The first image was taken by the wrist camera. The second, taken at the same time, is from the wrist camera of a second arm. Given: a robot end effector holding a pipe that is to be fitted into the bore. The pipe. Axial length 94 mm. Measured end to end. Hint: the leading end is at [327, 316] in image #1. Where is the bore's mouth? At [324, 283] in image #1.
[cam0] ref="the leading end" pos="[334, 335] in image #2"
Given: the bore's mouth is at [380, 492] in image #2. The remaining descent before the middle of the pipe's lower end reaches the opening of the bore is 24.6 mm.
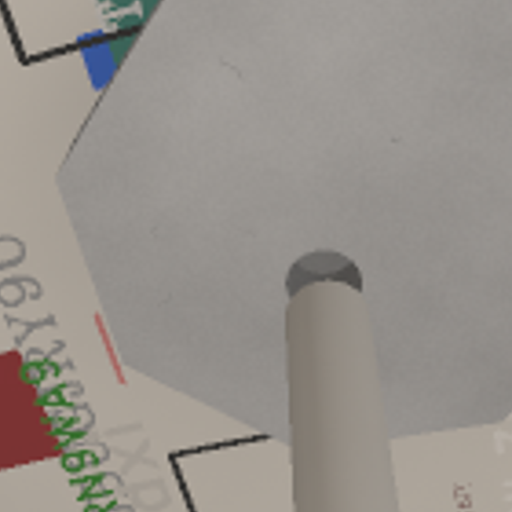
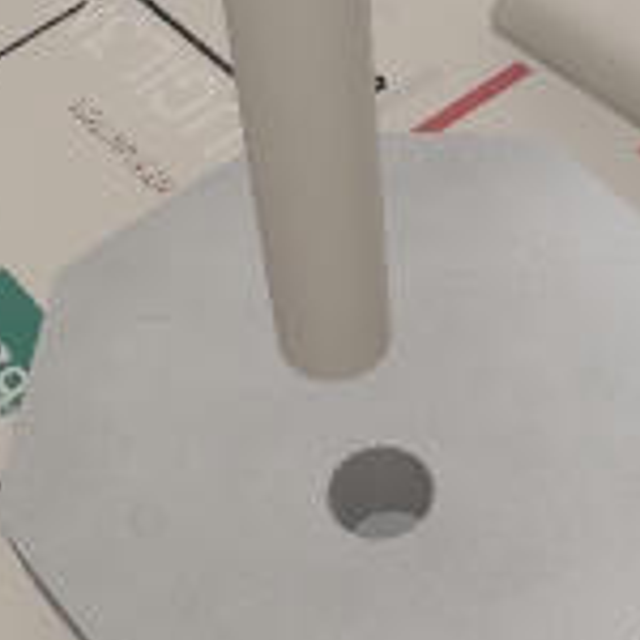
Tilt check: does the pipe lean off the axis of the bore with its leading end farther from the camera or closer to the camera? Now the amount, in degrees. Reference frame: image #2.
1 deg closer
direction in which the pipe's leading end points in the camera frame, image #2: [-0.02, 0.58, 0.82]
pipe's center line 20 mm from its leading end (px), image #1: [333, 384]
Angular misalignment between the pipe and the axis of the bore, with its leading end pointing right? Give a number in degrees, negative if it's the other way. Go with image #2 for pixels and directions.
-2
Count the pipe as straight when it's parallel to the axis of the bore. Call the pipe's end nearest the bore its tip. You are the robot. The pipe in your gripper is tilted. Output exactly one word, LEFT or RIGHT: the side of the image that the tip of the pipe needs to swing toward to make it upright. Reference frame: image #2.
RIGHT
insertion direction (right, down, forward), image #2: [0.01, 0.56, 0.83]
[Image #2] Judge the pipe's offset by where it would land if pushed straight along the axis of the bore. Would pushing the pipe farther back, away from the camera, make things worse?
Yes
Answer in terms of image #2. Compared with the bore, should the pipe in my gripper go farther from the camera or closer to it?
It should go closer to the camera.
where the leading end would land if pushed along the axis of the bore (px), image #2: [355, 450]
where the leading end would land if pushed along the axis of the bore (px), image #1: [325, 248]
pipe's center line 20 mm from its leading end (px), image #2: [320, 217]
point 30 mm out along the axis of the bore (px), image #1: [325, 371]
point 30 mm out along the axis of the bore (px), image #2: [356, 351]
